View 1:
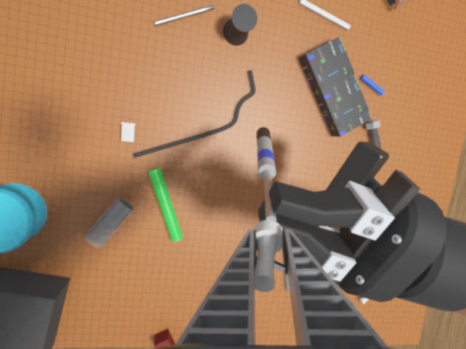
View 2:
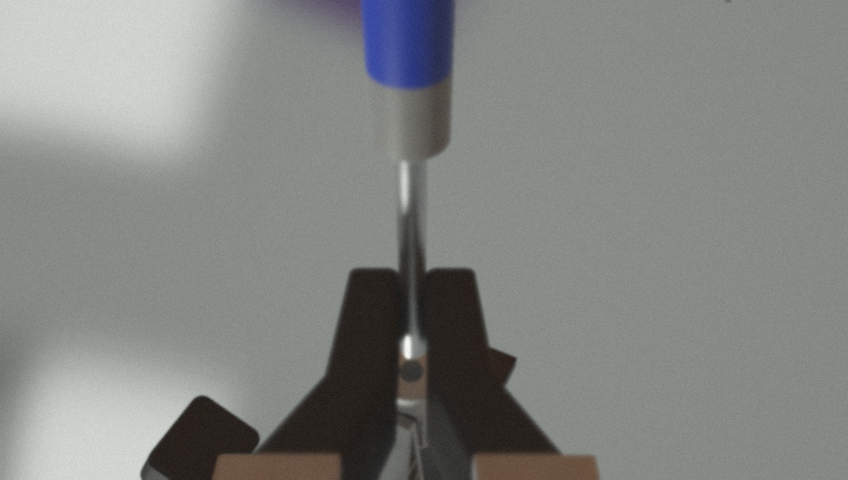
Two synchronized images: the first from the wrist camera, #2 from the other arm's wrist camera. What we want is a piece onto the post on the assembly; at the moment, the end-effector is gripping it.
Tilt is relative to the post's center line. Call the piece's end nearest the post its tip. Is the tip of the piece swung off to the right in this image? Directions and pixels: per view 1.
Yes.
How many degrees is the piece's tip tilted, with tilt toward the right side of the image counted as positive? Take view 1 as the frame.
6°
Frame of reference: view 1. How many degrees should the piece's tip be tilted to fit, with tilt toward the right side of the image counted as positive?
-6°
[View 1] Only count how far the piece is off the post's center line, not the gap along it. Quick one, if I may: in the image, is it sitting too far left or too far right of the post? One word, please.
left
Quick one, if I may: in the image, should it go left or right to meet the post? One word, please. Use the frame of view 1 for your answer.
right
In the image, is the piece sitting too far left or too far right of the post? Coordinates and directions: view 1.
Left
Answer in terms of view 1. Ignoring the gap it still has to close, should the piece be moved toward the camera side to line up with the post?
No
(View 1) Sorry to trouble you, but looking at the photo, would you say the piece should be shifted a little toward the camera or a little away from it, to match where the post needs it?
away
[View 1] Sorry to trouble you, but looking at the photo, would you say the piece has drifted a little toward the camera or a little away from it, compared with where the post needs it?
toward
